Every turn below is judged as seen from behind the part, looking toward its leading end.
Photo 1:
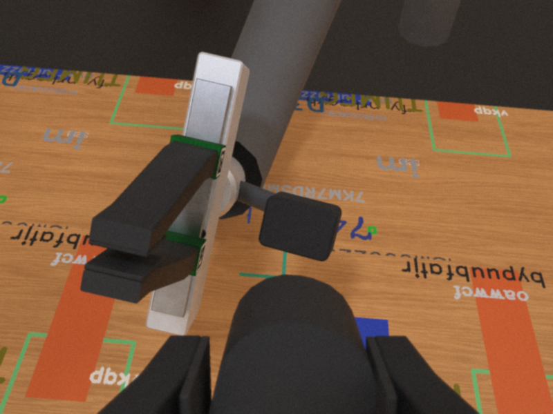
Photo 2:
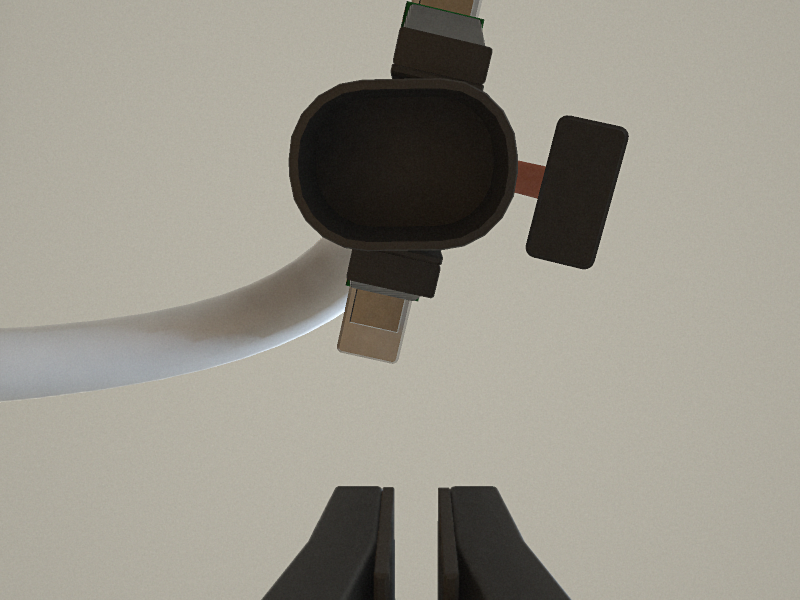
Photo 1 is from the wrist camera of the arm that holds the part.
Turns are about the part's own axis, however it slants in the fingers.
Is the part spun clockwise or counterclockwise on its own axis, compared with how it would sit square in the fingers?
Clockwise
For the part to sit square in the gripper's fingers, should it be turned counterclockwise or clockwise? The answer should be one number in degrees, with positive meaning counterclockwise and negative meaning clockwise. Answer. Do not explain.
14
